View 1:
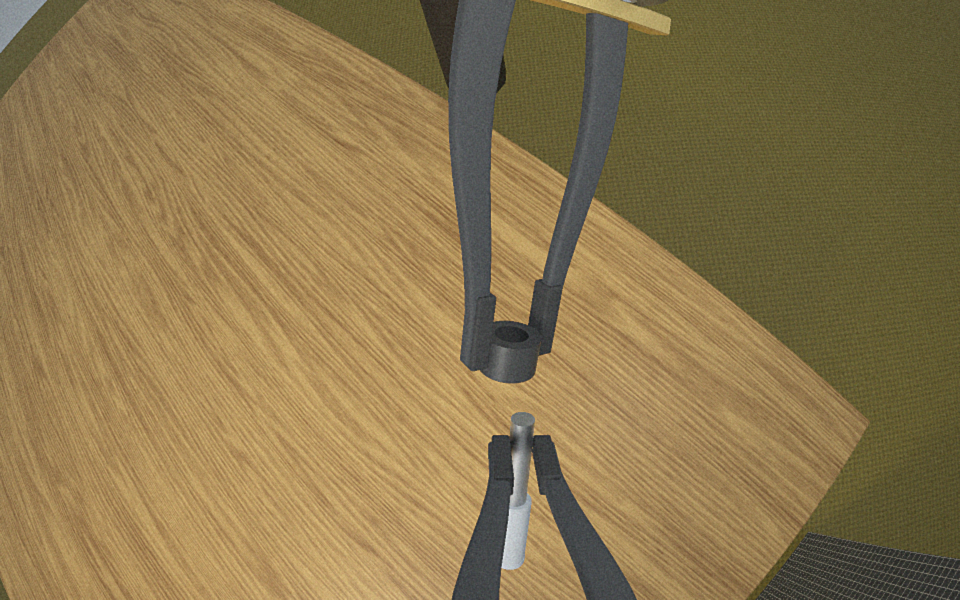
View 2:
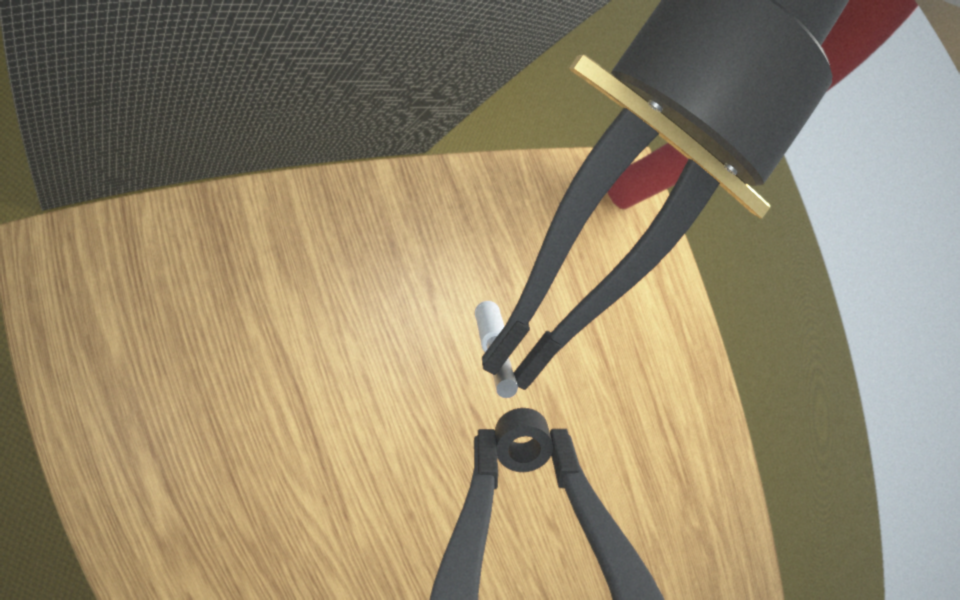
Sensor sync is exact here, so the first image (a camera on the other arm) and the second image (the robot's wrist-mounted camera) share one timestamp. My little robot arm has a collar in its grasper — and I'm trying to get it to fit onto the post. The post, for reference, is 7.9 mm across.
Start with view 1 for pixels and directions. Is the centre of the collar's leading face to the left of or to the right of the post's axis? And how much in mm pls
6 mm left
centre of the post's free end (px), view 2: (507, 388)
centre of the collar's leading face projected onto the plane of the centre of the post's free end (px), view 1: (504, 411)
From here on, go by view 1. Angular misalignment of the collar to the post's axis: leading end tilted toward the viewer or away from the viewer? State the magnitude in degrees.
1° toward
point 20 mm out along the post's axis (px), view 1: (527, 367)
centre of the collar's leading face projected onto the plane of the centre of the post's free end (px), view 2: (514, 404)
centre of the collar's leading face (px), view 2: (521, 430)
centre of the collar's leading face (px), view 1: (506, 368)
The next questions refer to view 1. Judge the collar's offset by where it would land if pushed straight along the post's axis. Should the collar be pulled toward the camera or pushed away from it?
pulled
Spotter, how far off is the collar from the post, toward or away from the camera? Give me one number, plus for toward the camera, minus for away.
-3 mm
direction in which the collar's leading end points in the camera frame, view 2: [-0.01, -0.32, 0.95]
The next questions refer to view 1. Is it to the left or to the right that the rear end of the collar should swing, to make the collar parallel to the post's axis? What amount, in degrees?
5° left
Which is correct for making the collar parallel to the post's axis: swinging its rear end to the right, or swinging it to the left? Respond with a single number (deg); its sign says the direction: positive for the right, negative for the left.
-5
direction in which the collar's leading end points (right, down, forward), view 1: [-0.10, 0.91, 0.41]
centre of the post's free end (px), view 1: (522, 419)
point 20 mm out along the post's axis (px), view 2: (515, 419)
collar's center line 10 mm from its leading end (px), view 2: (524, 446)
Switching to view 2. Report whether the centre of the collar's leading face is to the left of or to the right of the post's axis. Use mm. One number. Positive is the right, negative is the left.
1
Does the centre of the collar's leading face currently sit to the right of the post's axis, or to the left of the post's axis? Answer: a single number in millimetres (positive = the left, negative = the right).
-1
